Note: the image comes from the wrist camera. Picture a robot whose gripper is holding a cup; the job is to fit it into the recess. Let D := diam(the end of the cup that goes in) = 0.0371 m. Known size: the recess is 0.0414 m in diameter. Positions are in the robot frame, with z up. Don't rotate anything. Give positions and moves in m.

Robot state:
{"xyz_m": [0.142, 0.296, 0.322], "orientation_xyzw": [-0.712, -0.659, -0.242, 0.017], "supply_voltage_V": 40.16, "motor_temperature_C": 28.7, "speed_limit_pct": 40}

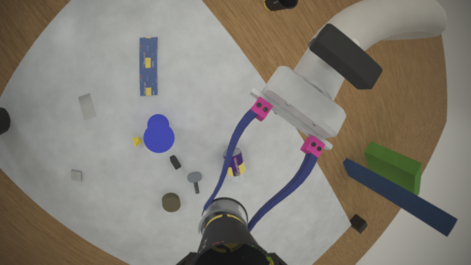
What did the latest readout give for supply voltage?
40.16 V
